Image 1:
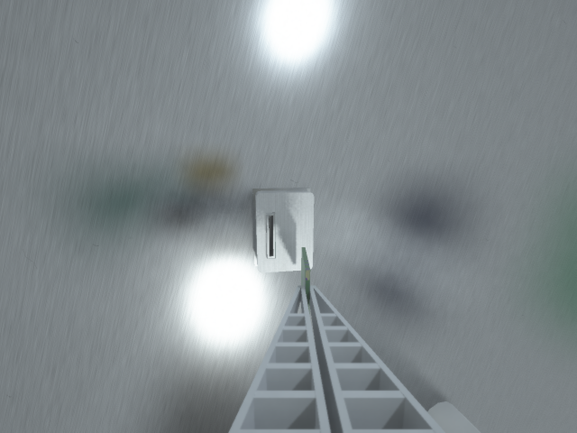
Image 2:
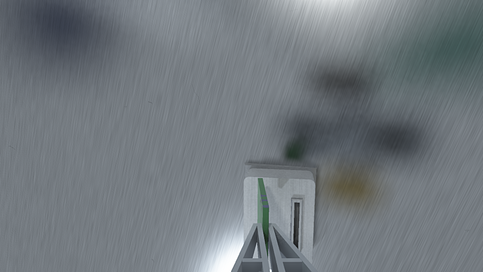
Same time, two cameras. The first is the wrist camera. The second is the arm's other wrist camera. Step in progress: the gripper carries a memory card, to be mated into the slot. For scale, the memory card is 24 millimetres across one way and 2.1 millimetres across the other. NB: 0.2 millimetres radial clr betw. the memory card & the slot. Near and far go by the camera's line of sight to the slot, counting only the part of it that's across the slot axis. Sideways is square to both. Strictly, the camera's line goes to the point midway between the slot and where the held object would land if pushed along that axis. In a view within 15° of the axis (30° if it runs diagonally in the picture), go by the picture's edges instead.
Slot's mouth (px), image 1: (271, 236)
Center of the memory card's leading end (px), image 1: (303, 268)
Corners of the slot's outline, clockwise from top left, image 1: (268, 215), (273, 215), (273, 256), (269, 256)
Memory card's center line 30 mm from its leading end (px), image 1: (307, 294)
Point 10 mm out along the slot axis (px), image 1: (272, 241)
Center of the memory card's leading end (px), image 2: (259, 204)
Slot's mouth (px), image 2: (296, 226)
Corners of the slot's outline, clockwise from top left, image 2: (294, 202), (299, 202), (298, 250), (293, 249)
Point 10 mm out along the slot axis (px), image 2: (296, 236)
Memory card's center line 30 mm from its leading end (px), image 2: (265, 237)
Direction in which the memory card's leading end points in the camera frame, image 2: [0.00, -0.17, 0.99]
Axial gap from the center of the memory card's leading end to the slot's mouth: 12.8 mm
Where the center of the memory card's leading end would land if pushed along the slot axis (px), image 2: (262, 194)
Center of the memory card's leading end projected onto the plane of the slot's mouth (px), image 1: (298, 260)
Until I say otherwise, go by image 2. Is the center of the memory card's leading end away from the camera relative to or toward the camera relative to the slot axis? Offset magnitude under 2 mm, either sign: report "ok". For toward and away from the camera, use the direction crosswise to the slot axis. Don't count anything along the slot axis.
Toward
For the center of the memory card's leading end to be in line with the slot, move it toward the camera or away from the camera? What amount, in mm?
Away, 14.4 mm
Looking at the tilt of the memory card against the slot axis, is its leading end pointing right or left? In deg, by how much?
Left, 8.9°
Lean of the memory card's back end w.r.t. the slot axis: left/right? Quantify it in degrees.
Right, 8.9°
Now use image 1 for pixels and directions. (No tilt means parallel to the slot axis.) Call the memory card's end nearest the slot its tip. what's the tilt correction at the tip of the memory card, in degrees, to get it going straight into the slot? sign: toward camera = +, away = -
+3.9°
